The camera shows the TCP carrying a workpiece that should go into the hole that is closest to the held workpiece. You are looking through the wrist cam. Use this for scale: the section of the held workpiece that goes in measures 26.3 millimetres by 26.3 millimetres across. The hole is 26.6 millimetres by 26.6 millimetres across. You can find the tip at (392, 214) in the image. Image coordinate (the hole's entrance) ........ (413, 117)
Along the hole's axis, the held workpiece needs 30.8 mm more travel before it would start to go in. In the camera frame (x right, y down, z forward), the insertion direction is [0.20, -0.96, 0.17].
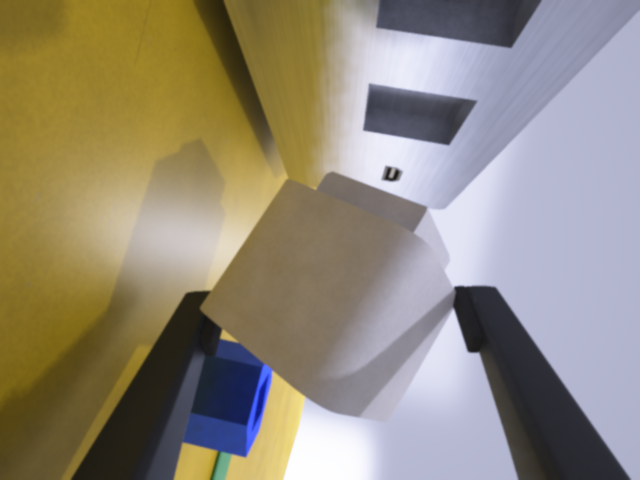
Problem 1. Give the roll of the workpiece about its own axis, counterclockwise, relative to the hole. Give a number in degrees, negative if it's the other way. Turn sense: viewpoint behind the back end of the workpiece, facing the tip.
27.4
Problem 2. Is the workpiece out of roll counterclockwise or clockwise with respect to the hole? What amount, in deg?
Counterclockwise, 27.4°
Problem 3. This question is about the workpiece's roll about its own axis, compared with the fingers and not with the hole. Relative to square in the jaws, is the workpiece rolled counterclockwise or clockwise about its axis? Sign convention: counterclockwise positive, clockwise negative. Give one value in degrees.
27.2
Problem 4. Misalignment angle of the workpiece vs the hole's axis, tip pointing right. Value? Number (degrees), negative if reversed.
20.7
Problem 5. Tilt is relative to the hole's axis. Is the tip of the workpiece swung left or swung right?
It's swung right.
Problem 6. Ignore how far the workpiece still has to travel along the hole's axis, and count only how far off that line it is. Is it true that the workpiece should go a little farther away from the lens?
Yes
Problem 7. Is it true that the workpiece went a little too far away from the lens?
No
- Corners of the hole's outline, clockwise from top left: (368, 83), (477, 100), (449, 145), (362, 130)
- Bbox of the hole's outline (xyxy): [362, 83, 477, 145]
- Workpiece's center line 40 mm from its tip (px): (301, 361)
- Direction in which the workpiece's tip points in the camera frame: [0.54, -0.83, 0.14]
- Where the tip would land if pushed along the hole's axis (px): (413, 97)
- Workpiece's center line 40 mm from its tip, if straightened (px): (361, 386)
